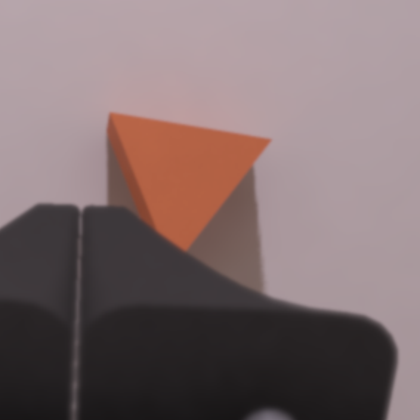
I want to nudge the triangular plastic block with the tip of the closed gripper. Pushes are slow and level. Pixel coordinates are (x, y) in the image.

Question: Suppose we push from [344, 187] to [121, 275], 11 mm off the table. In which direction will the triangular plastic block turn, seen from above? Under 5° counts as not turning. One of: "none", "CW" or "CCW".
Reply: CW
